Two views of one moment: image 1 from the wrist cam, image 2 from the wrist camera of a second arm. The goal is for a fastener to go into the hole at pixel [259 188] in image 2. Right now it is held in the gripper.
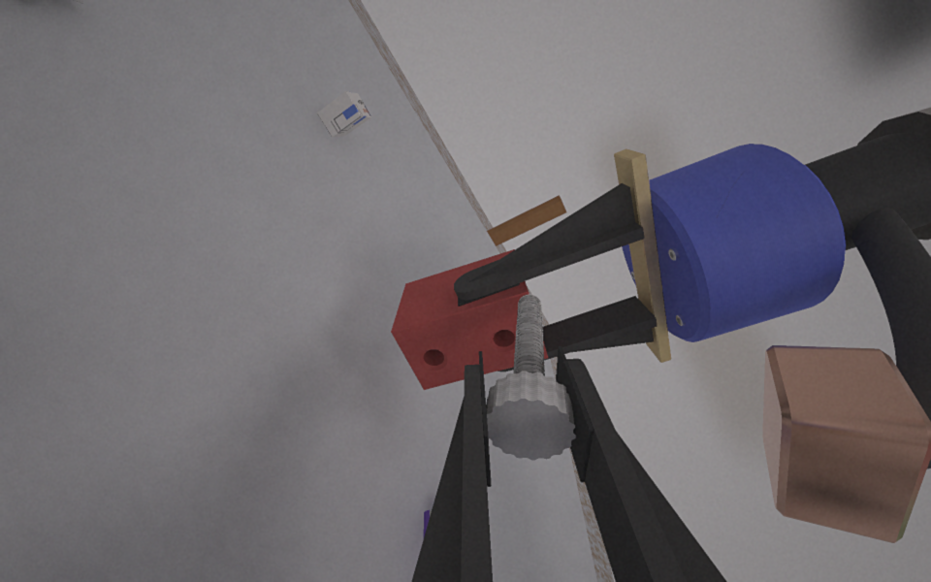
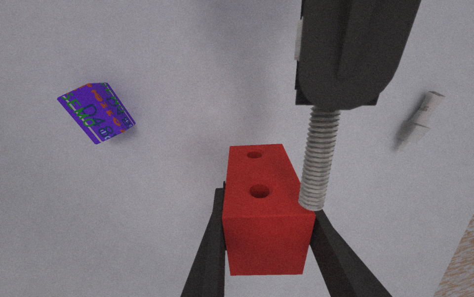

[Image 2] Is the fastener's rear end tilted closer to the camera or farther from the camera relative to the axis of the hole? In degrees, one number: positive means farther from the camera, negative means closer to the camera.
10
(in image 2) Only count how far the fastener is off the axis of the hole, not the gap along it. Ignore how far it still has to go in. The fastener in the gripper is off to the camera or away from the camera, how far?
To the camera, 10 mm.
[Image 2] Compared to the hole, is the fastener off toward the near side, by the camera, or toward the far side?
Toward the near side, 10 mm.
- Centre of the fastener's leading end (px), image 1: (529, 303)
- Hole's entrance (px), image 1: (504, 340)
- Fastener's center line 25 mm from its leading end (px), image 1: (529, 340)
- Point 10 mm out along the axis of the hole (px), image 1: (506, 354)
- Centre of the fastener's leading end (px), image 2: (310, 203)
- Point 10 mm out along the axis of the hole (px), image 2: (259, 172)
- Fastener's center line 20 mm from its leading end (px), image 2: (317, 158)
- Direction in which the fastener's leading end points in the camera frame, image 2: [0.00, 0.94, 0.33]
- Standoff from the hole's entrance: 5 mm
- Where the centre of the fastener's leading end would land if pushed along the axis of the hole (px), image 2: (308, 212)
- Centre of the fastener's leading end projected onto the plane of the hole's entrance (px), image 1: (527, 297)
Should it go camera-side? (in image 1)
No.
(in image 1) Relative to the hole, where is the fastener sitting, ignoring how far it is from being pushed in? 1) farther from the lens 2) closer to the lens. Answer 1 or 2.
2
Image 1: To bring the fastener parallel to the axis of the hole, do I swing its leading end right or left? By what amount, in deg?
9 degrees left
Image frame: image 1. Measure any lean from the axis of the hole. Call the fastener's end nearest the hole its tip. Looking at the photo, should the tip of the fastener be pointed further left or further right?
It should be pointed further left.
